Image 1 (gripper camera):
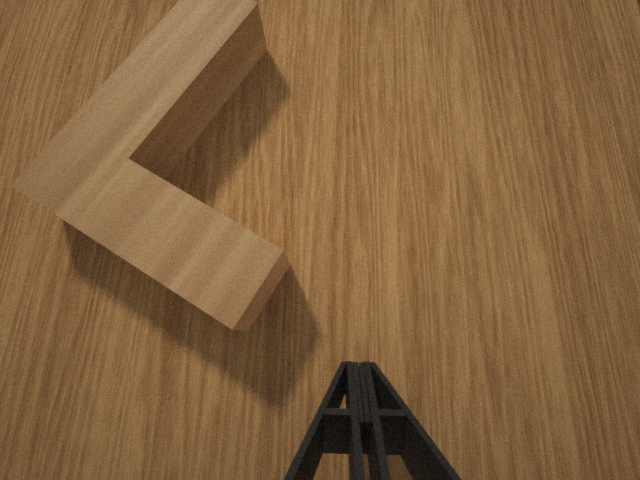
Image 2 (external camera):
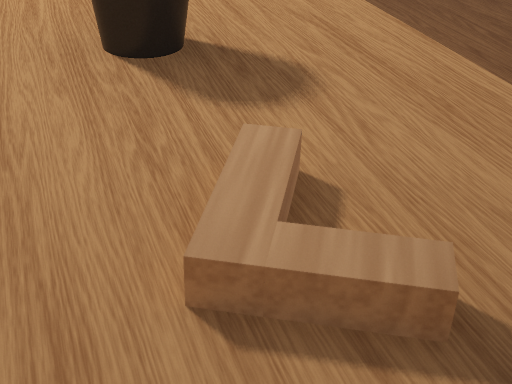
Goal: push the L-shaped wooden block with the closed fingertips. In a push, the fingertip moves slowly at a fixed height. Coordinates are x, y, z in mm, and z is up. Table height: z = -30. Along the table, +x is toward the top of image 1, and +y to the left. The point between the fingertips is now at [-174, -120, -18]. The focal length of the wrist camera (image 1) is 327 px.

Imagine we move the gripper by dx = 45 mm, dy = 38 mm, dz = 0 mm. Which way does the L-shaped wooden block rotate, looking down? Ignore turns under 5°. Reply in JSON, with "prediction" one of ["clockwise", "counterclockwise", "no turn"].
{"prediction": "no turn"}

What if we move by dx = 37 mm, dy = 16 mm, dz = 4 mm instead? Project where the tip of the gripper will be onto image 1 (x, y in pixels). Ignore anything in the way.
[303, 254]

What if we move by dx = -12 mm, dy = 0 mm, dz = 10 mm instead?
[362, 430]

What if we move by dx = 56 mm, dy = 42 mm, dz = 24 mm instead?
[206, 169]

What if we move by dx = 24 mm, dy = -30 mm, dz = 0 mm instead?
[449, 296]

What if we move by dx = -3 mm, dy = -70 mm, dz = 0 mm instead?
[592, 386]
